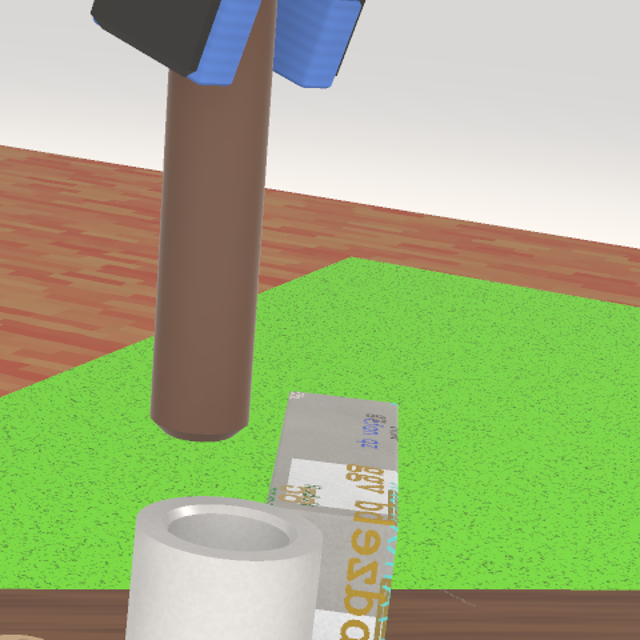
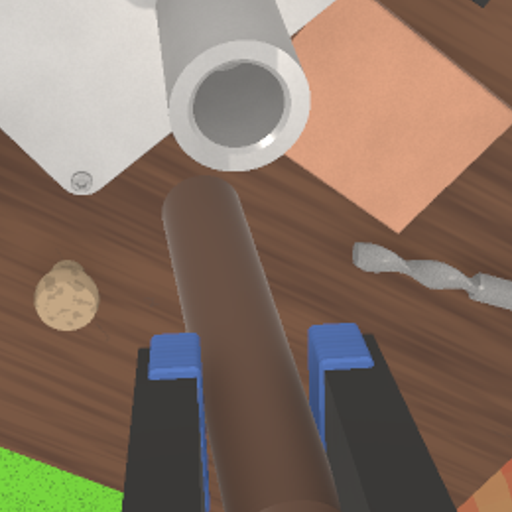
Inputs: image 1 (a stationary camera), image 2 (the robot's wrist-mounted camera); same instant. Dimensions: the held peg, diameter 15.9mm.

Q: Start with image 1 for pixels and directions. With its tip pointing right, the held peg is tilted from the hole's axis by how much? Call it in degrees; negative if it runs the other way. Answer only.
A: +1.9

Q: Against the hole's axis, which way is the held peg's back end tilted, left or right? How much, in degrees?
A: 1.9 degrees left

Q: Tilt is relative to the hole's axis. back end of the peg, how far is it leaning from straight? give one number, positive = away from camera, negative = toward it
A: -2.8°

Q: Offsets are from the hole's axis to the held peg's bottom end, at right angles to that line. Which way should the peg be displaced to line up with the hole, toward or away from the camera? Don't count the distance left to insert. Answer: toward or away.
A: toward

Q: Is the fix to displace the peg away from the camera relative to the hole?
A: No

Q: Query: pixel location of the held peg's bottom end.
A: [198, 429]

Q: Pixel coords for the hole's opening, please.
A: [229, 527]

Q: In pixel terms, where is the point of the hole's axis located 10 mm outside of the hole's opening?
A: [235, 464]

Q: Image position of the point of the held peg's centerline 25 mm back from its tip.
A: [207, 279]

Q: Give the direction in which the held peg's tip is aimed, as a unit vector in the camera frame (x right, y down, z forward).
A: [-0.04, 0.97, 0.26]

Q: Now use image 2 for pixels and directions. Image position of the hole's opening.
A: [239, 108]

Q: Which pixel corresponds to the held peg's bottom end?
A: [199, 205]

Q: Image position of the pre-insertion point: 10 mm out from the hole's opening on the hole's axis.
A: [244, 130]

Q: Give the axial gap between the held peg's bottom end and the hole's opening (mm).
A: 9.8

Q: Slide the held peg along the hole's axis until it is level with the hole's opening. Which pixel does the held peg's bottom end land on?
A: [196, 182]

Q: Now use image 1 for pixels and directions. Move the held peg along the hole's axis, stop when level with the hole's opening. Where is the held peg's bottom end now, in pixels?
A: [193, 487]
